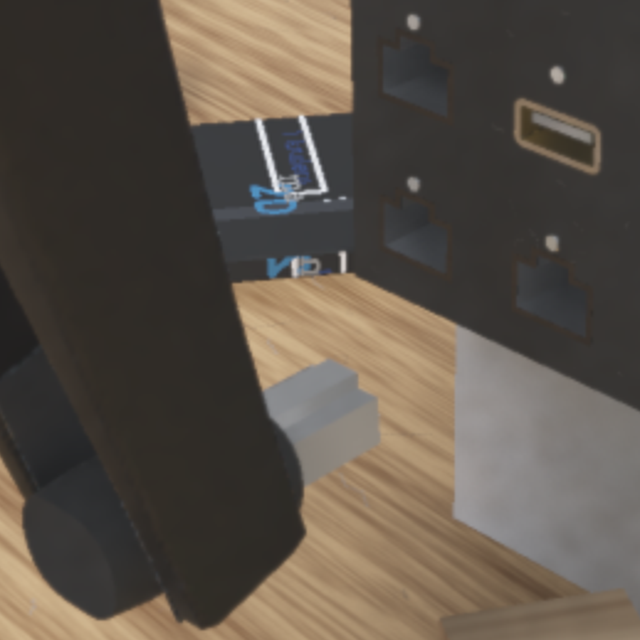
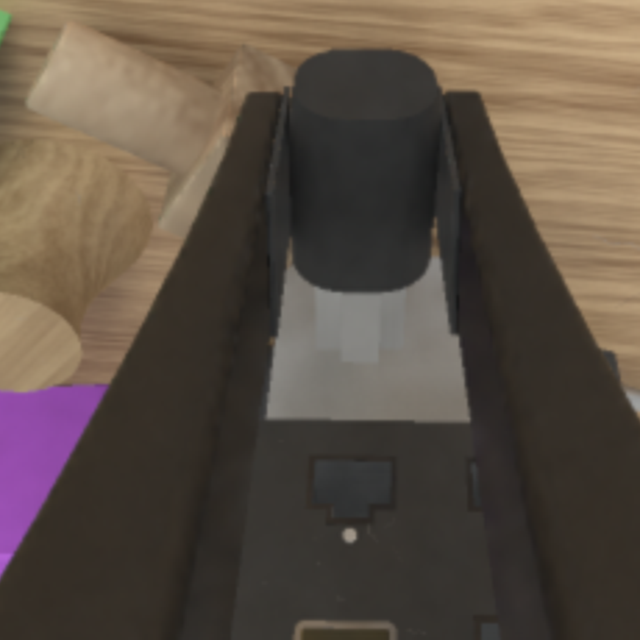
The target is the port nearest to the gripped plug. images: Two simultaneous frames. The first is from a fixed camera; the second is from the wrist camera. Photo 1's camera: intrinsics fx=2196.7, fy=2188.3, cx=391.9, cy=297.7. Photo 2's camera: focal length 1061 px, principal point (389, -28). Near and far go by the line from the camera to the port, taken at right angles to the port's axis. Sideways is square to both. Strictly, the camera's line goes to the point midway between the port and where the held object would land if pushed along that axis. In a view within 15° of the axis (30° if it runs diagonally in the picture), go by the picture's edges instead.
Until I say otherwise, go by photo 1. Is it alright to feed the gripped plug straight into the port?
No. Tilt the gripped plug's back end 2° nearer to the camera, pivoting on its tip. Roll it 2° clockwise, as seen from its back end. Shift the gripped plug 0.9 mm toward the bottom of the picture and 1.0 mm nearer to the camera. Then slide it straight in.
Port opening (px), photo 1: (551, 299)
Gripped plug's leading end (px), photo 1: (347, 402)
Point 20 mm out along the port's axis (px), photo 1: (448, 355)
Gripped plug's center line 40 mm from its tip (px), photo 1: (87, 547)
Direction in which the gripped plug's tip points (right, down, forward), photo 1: [0.71, -0.38, 0.59]
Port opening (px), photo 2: (352, 482)
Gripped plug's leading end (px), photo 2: (359, 330)
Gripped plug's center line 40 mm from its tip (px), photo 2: (365, 100)
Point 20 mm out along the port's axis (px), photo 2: (350, 403)
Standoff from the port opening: 36.6 mm
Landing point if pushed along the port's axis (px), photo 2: (360, 482)
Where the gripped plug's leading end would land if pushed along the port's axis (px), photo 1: (543, 295)
